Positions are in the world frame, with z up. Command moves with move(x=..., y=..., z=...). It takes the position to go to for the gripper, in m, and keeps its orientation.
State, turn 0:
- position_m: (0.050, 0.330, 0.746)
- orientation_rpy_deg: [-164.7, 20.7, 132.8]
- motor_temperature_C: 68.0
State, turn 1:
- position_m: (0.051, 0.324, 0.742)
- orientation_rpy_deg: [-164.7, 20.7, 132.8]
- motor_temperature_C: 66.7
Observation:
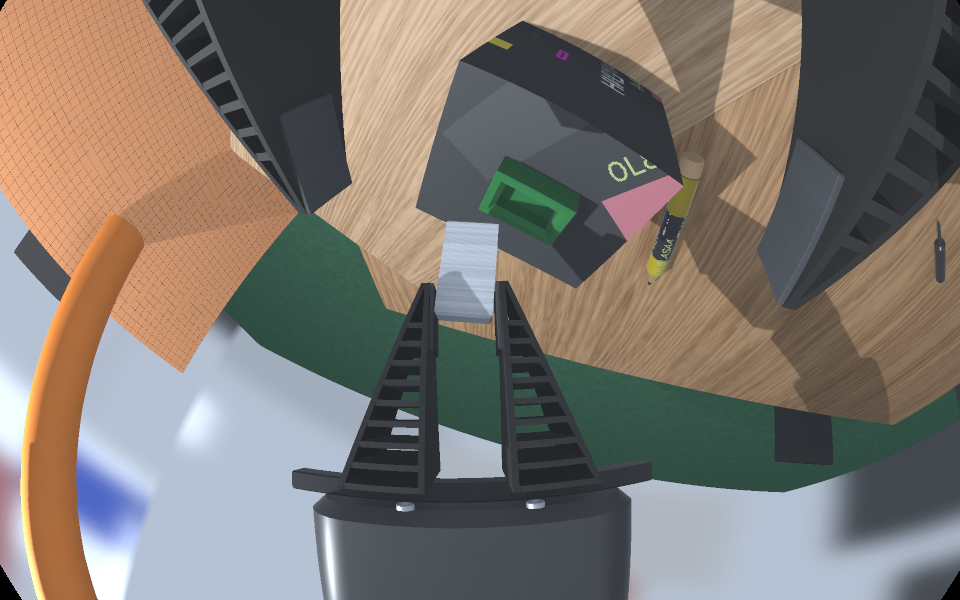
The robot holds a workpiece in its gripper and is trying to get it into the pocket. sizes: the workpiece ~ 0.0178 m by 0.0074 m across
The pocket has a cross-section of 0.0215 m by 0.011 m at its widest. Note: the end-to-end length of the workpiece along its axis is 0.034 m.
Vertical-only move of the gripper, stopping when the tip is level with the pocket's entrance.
move(x=0.051, y=0.324, z=0.730)
